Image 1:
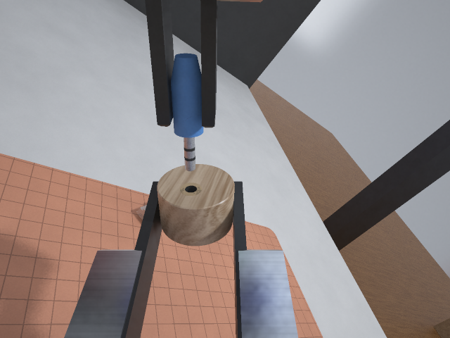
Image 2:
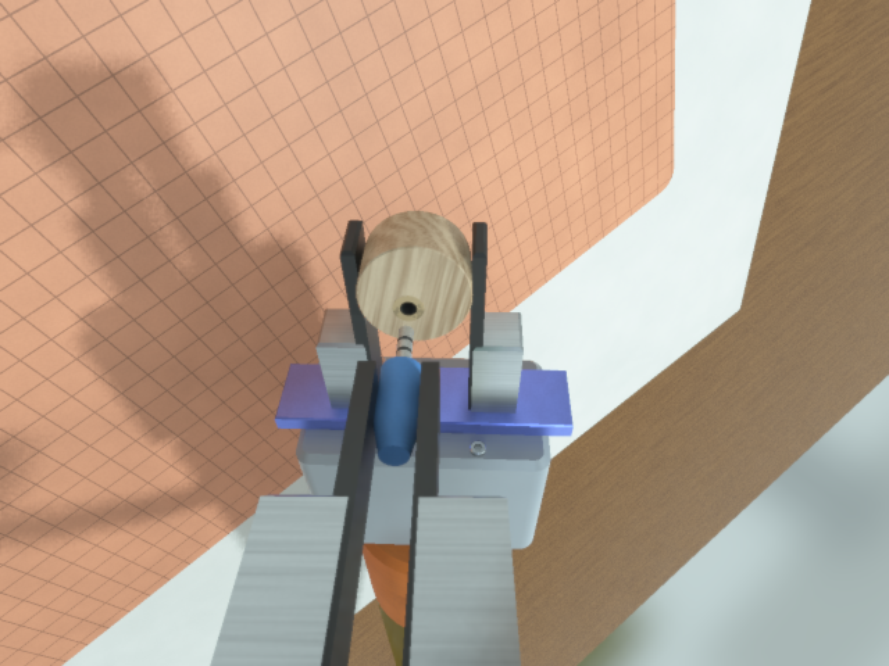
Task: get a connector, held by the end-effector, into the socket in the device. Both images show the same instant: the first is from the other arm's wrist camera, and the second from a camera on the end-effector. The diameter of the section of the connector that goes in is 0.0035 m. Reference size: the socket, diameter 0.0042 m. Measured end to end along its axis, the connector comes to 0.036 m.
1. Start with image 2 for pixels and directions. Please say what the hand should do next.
It's lined up and straight, so push it straight in.
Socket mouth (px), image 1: (191, 189)
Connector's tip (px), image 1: (190, 169)
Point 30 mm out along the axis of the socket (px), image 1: (187, 106)
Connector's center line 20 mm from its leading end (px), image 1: (188, 112)
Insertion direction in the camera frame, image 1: [-0.03, 0.84, 0.54]
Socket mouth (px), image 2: (408, 308)
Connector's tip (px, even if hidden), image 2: (406, 330)
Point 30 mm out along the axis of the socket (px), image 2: (399, 399)
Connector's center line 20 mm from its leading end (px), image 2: (400, 392)
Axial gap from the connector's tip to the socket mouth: 8 mm
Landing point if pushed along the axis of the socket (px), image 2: (408, 308)
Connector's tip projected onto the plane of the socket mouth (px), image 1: (191, 189)
